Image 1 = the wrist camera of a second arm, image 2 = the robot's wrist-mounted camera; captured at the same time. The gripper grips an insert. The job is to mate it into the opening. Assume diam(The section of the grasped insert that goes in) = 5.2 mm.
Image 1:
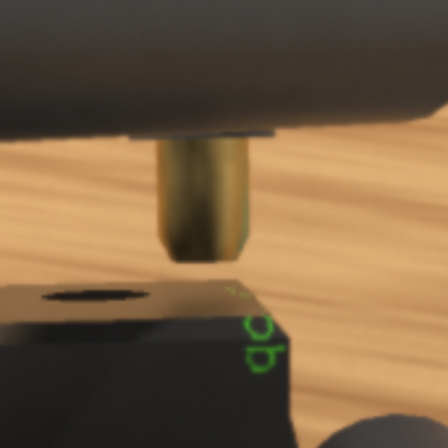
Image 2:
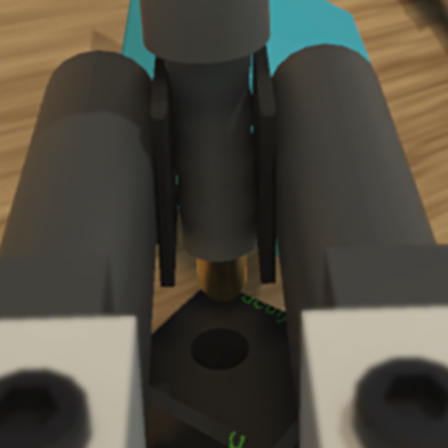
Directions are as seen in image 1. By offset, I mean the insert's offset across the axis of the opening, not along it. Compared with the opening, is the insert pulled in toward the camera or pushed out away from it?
Pushed out
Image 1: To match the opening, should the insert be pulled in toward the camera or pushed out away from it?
Pulled in
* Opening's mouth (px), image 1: (95, 295)
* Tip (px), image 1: (204, 261)
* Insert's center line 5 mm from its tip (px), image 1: (202, 169)
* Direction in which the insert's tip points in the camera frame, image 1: [0.02, 0.99, 0.17]
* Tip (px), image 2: (223, 289)
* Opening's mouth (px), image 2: (219, 348)
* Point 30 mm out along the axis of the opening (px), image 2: (208, 77)
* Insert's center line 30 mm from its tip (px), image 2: (206, 26)
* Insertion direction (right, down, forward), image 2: [0.04, 0.91, 0.42]
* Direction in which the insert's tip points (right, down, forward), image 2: [0.05, 0.91, 0.40]
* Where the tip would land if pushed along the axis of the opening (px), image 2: (223, 300)
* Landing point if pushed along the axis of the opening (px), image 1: (204, 285)
